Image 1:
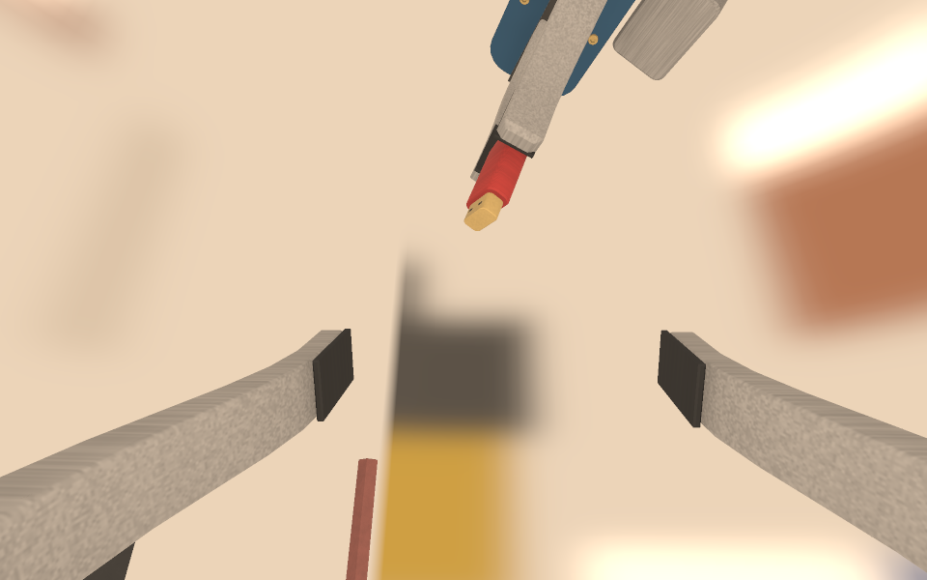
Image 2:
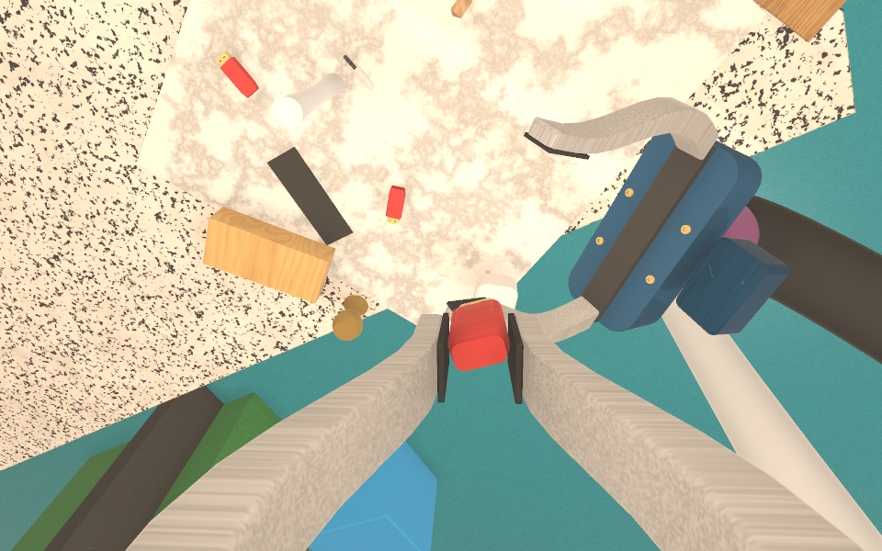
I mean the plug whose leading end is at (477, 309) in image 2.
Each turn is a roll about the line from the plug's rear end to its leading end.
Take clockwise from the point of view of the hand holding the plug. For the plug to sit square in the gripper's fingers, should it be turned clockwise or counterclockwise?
clockwise

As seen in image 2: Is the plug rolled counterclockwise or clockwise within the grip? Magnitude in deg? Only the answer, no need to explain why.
15° counterclockwise
